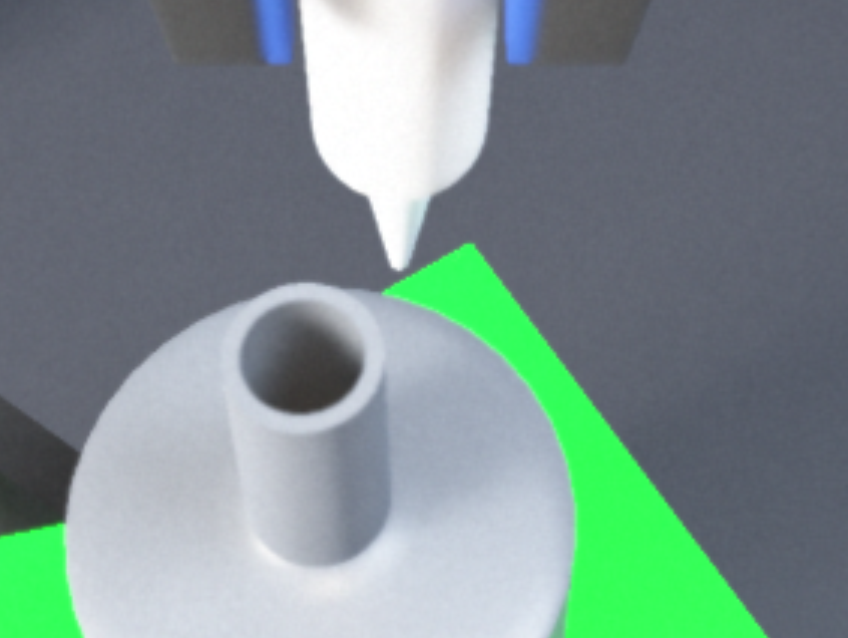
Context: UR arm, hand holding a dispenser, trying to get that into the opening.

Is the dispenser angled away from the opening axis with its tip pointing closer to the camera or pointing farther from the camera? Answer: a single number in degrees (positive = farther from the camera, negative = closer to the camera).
11.5
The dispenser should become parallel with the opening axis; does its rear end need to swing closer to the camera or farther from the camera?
farther
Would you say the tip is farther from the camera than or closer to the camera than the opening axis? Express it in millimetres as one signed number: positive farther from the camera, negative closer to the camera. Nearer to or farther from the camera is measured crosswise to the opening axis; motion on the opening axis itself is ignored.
-5.1
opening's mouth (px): (302,356)
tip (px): (400,261)
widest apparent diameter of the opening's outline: 127 px
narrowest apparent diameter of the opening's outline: 115 px
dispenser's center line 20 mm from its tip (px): (400,172)
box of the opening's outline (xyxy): [239, 299, 365, 415]
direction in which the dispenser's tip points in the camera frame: [0.00, 0.49, 0.87]
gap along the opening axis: 24.6 mm
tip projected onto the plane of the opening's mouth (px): (404,398)
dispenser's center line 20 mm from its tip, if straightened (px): (395,124)
